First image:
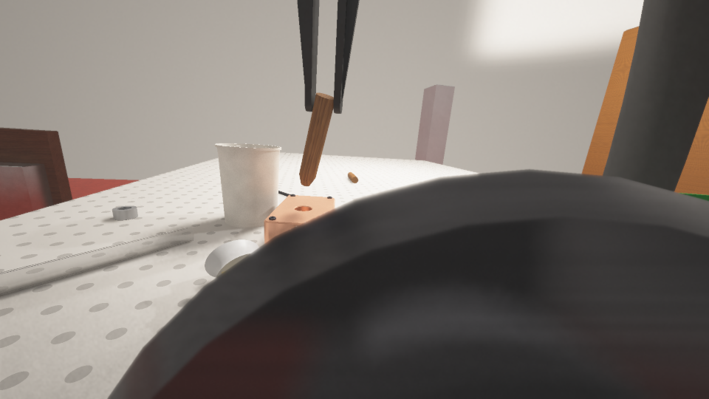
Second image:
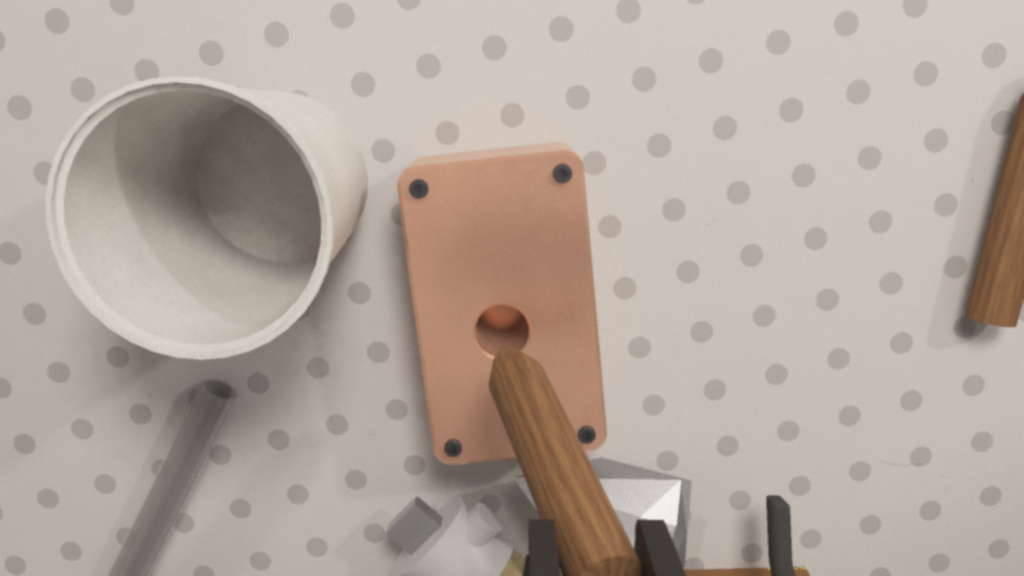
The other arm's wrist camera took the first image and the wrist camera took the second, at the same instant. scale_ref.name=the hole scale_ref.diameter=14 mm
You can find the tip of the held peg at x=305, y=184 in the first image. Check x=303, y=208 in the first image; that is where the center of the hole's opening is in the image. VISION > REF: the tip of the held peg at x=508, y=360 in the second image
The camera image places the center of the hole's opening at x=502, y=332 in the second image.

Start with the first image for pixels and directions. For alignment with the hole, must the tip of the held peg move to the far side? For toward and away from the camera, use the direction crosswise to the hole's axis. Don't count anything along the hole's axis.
Yes
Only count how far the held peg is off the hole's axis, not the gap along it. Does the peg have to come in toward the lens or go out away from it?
out
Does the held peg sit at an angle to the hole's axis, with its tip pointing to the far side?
Yes
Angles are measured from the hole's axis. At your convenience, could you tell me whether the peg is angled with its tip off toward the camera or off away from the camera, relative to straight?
Away
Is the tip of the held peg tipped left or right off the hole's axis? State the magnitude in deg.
Left, 10°
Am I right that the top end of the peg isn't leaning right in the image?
No
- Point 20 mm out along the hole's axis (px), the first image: x=303, y=184
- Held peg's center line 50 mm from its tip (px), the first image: x=319, y=122
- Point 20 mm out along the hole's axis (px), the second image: x=501, y=356
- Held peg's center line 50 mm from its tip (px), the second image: x=575, y=510
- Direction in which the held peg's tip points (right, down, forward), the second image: [-0.25, -0.49, 0.84]
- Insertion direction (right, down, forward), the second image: [0.00, -0.24, 0.97]
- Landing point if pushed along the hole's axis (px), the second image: x=508, y=335
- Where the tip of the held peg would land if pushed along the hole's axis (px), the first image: x=304, y=208
